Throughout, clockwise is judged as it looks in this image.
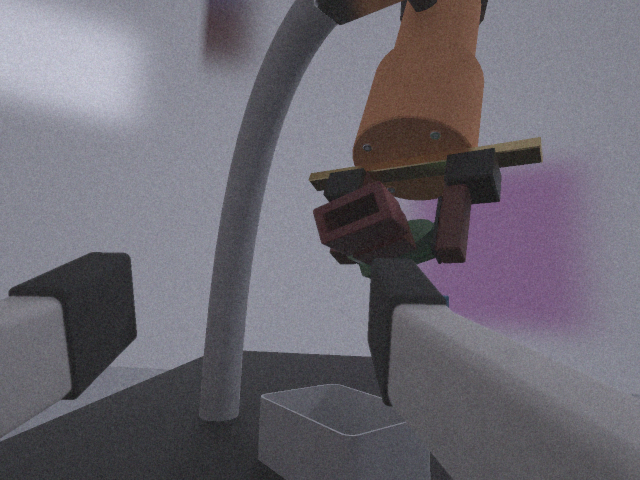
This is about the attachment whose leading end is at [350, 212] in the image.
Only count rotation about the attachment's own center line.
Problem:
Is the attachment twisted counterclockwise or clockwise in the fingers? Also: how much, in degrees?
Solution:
Counterclockwise, 20 deg
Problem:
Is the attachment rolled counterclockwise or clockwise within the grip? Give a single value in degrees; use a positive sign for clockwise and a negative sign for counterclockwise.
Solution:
-20
